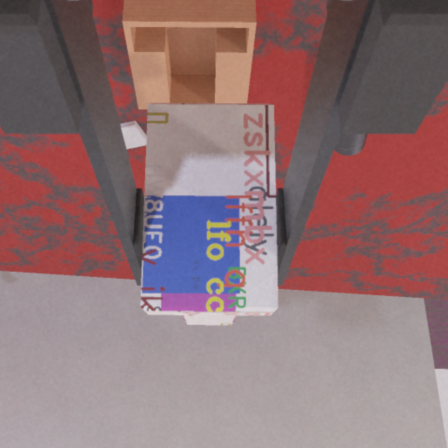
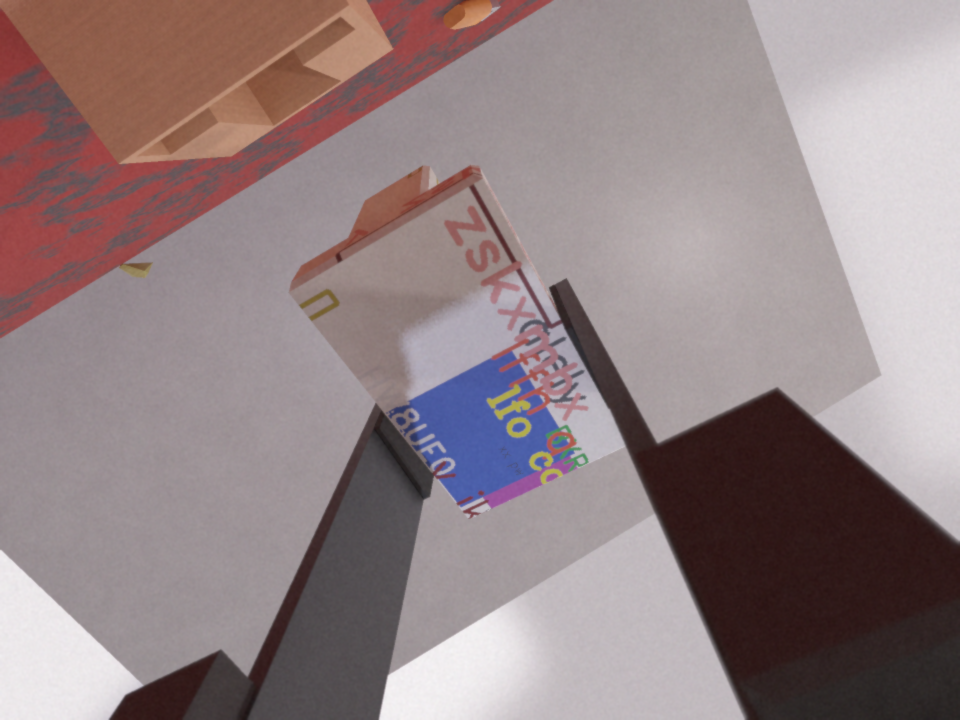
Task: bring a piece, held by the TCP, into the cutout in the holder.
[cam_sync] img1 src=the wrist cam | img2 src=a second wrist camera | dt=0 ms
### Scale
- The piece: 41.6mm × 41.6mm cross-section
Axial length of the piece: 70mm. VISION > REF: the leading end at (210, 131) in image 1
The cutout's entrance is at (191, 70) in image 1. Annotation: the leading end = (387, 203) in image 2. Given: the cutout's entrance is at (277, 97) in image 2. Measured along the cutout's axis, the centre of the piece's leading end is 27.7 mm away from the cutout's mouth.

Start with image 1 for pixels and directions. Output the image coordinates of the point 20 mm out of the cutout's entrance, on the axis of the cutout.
(190, 112)
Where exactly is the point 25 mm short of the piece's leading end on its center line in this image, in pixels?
(210, 195)
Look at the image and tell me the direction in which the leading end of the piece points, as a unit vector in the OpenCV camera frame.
[0.01, -0.98, 0.21]
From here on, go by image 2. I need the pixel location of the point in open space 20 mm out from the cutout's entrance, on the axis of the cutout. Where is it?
(335, 189)
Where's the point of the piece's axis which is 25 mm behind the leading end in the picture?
(448, 297)
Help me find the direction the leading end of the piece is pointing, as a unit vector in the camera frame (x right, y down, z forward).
[-0.49, -0.75, -0.45]
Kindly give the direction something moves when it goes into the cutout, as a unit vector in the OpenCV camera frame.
[-0.50, -0.81, -0.31]
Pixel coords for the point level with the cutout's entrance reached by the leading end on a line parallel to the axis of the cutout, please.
(310, 76)
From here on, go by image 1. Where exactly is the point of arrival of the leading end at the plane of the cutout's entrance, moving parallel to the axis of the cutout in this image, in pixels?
(210, 72)
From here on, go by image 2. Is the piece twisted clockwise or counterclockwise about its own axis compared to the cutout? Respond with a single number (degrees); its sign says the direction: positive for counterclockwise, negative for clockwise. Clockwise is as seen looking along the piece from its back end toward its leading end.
1
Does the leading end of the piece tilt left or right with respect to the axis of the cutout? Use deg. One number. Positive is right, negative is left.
-2
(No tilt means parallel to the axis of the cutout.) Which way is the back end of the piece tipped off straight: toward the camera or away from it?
The back end is tipped away from the camera.
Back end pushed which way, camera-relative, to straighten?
Toward the camera.
